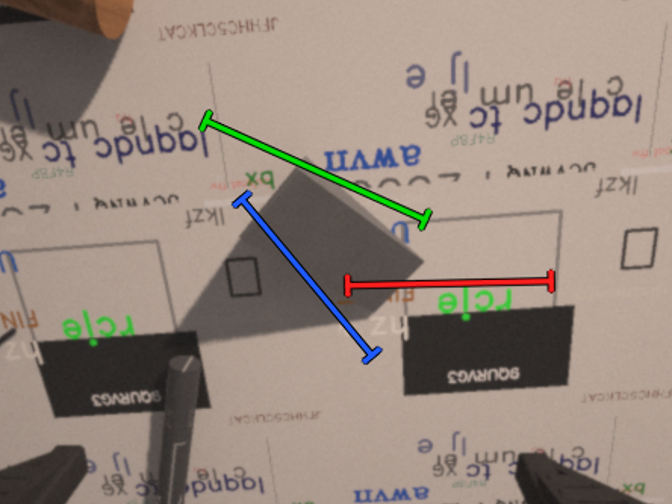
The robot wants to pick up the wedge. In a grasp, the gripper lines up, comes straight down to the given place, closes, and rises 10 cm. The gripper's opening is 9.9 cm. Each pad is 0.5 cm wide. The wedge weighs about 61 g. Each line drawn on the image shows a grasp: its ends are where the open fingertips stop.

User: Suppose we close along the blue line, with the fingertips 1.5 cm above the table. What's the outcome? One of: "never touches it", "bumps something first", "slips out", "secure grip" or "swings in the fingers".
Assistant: slips out
